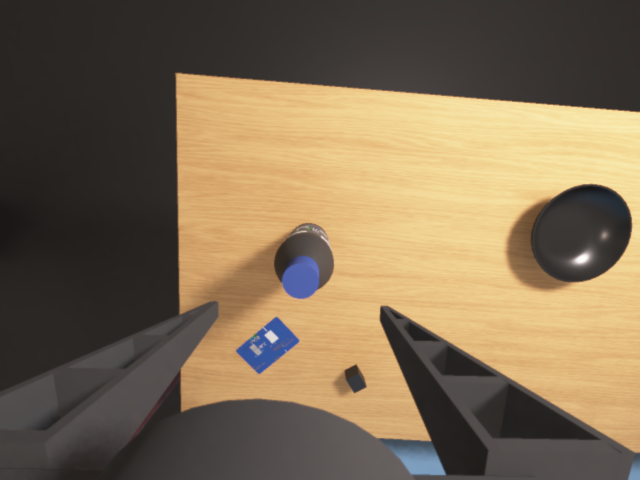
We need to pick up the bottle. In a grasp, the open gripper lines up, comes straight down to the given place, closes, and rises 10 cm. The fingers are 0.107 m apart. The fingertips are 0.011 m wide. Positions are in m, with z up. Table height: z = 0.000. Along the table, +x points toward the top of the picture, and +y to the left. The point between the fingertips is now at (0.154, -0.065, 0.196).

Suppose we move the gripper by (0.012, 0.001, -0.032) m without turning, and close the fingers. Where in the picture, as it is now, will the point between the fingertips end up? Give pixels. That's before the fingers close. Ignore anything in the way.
(301, 278)

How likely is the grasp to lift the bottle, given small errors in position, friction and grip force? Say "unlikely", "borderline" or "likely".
likely

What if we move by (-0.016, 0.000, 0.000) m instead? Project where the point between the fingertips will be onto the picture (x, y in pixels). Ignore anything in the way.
(299, 333)

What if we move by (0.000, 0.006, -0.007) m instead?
(291, 306)

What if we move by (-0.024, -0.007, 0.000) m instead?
(309, 344)

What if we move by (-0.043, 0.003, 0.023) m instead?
(292, 395)
